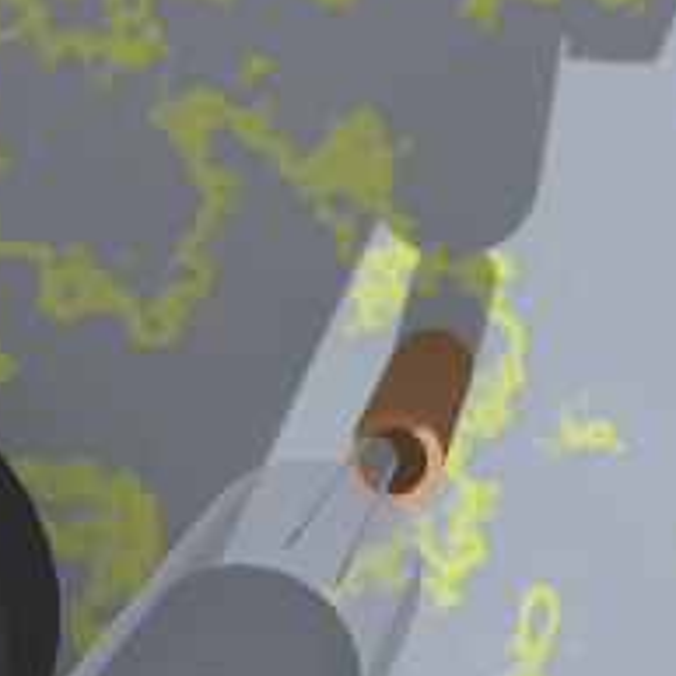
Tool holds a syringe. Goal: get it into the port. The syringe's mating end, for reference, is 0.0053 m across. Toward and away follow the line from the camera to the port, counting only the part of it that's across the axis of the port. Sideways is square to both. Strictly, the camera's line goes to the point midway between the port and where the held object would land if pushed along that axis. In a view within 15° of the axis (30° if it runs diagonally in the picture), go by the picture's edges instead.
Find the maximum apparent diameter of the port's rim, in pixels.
70
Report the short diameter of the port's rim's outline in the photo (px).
68
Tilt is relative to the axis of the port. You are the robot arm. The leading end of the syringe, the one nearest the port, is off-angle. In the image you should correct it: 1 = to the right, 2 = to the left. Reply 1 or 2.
2
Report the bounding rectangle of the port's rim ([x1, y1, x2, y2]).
[358, 427, 427, 496]
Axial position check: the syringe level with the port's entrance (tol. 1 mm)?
Yes
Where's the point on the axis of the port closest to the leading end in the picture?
(392, 463)
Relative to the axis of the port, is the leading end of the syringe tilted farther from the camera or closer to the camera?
Farther
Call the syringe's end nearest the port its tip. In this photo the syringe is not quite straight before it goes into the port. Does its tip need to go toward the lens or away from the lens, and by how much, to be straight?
Toward the lens, 2°
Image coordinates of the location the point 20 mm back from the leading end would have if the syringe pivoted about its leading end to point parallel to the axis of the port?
(326, 569)
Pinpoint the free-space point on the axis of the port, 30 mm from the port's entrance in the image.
(318, 644)
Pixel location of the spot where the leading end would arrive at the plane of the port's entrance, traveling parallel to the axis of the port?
(375, 457)
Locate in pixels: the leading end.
(375, 458)
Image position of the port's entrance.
(393, 462)
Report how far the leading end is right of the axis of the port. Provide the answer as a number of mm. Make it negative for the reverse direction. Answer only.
-2
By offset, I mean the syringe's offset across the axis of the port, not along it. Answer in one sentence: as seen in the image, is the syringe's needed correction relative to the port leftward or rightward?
Its needed correction is rightward.
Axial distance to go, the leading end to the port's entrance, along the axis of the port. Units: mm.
0 mm
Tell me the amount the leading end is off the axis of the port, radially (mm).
2
